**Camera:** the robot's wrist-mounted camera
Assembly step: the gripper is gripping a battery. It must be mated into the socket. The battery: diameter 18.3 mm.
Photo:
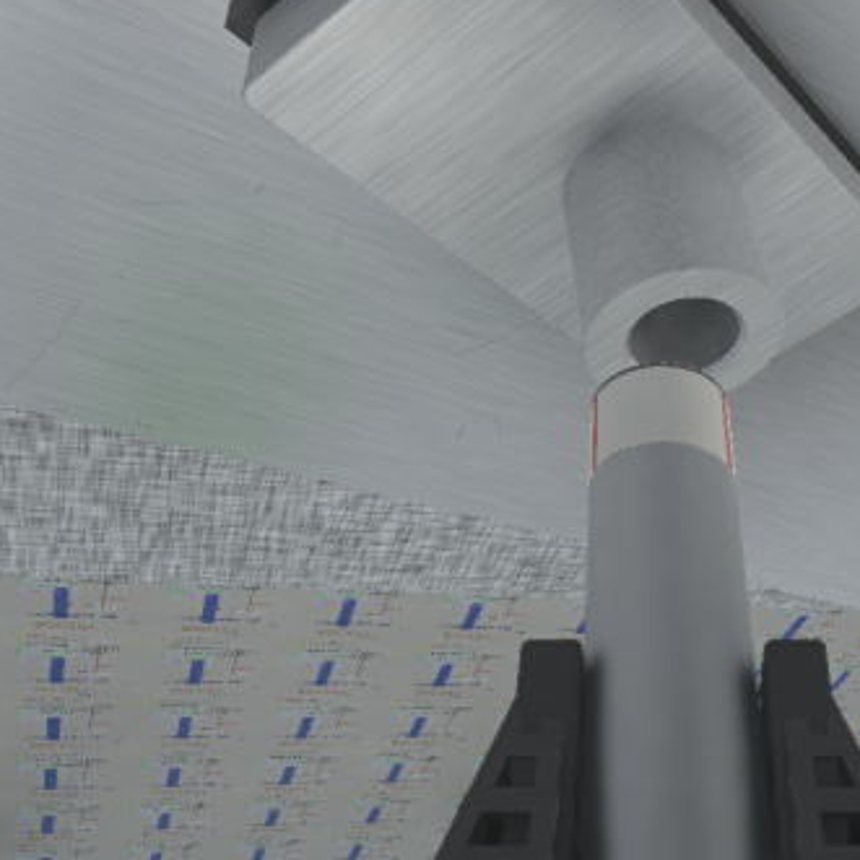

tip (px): [659, 408]
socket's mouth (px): [685, 340]
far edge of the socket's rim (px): [692, 375]
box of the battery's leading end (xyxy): [591, 359, 727, 452]
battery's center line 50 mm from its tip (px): [674, 794]
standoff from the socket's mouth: 33.7 mm
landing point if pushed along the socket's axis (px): [624, 236]

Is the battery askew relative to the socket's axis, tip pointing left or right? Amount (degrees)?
right, 7°

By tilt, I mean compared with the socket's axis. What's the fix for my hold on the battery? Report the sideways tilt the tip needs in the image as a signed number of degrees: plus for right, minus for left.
-7°

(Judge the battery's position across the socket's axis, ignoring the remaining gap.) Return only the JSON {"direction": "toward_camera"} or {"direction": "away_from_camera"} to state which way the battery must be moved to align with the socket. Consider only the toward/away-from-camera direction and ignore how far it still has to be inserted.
{"direction": "away_from_camera"}

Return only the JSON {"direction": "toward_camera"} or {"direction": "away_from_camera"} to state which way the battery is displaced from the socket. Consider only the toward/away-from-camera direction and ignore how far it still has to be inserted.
{"direction": "toward_camera"}

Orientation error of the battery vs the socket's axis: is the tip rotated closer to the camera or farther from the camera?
farther

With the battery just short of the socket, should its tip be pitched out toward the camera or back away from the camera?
Out toward the camera
